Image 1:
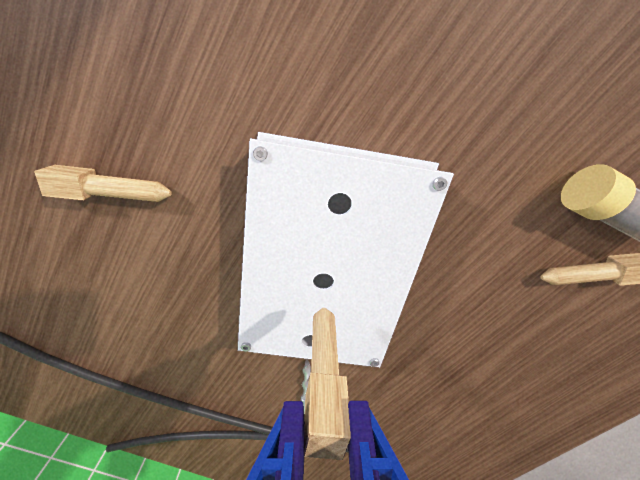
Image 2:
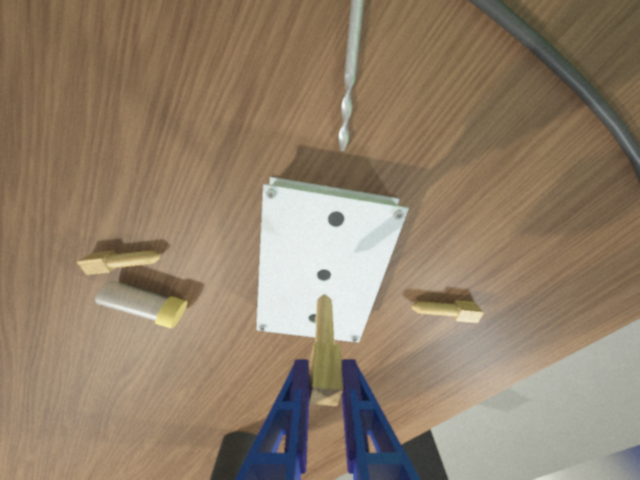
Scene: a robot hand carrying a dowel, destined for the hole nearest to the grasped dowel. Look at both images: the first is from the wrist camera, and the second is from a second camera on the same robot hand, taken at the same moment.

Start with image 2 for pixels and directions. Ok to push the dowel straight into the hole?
Yes. It's lined up and straight, so guide it straight in.
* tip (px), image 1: (323, 309)
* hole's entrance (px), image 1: (323, 282)
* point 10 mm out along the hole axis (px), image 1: (323, 292)
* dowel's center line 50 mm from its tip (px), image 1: (325, 402)
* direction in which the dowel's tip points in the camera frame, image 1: [0.00, -0.46, 0.89]
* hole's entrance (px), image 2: (324, 275)
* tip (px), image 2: (324, 295)
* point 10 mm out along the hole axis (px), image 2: (324, 283)
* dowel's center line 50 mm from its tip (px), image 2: (325, 363)
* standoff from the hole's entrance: 23.3 mm
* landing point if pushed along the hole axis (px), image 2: (324, 275)
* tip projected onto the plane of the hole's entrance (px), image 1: (323, 282)

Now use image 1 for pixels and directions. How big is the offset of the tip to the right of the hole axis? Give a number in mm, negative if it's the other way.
0.0
